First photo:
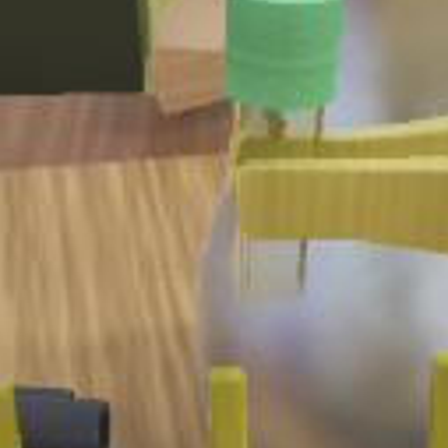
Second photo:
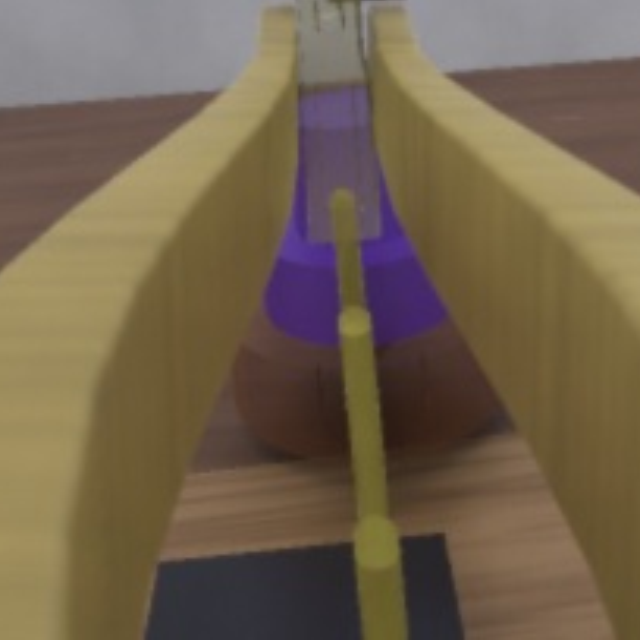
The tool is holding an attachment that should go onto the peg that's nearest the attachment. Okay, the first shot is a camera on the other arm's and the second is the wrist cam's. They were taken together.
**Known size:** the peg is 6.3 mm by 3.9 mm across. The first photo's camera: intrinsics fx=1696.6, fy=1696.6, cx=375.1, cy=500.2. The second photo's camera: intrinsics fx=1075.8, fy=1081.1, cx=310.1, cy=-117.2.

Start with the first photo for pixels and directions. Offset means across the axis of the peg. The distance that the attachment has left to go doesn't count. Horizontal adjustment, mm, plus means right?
-7.4 mm

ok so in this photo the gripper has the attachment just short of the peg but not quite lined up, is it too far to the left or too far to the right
too far to the right

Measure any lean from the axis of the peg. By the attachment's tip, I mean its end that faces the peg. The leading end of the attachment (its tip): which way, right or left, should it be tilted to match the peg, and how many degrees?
Right, 4.4°

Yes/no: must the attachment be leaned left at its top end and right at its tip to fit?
yes

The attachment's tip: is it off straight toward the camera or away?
Toward, by 1.8°.
